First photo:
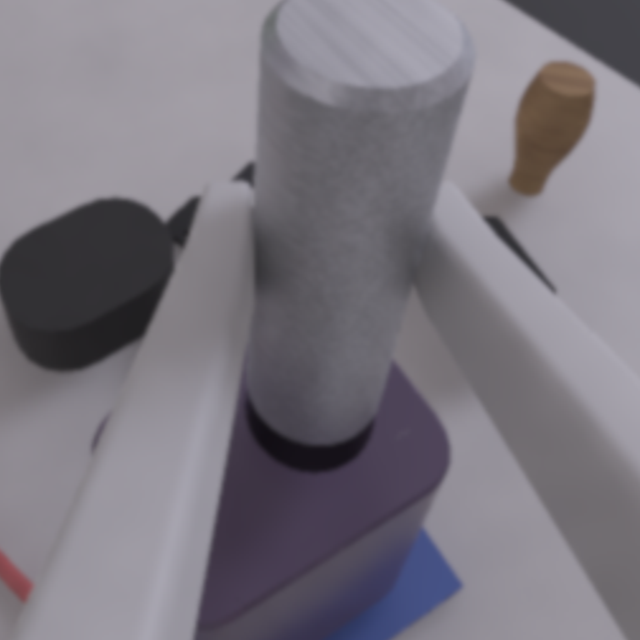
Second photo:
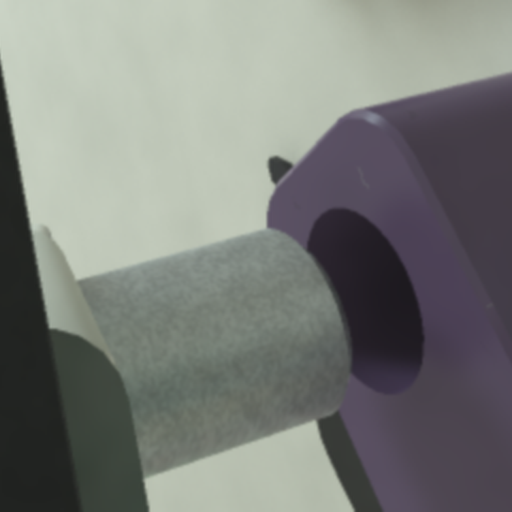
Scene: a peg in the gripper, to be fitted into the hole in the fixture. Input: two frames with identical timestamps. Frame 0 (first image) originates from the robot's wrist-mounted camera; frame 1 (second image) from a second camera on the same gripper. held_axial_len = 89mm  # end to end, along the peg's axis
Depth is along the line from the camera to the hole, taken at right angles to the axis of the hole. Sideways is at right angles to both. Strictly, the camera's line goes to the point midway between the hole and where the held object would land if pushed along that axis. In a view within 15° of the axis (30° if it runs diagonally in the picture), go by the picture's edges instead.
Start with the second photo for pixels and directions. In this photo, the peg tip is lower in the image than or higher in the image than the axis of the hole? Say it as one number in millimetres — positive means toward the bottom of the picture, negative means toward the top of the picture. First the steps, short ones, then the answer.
Tip at [302, 318], hole at [361, 300]
Gap along the axis ≈ 10.2 mm
Pushed straight in, it lands at [361, 300]
Its miss has a component of 0.0 px toward the bottom of the picture
Scale that way ≈ 7.18 px/mm
Offset = 0.0 / 7.18 = 0.0 mm
Answer: 0.0
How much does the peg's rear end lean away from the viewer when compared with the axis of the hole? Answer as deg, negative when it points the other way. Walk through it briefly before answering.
If it were straight, the peg would be seen about 61° from end-on
It's seen about 61° from end-on
Its rear end leans 61 - 61 = 0°
Answer: 0
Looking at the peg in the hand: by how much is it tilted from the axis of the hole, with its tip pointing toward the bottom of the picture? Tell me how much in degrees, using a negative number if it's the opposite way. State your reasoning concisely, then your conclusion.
Tip at [302, 318]
20 mm back along its center line: [180, 355]
If it were straight, that would be at [180, 355]
The difference has a component of 0.0 px toward the top of the picture
At about 7.61 px/mm, that's 0.0 / 7.61 = 0.0 mm
Its rear end leans asin(0.0 / 20) = 0° that way
Answer: 0
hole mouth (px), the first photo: [309, 406]
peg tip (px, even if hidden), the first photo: [313, 382]
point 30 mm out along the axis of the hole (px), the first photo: [321, 329]
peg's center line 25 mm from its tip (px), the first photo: [323, 313]
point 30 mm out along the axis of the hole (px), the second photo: [181, 355]
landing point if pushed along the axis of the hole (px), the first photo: [309, 406]
